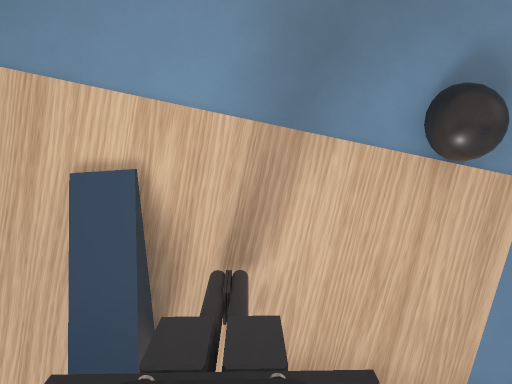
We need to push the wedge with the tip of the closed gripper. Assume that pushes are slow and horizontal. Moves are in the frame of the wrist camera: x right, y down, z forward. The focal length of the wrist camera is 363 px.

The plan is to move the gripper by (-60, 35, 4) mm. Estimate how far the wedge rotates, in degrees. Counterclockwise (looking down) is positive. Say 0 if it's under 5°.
-31

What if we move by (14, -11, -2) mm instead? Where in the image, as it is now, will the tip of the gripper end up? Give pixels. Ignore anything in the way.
(257, 262)
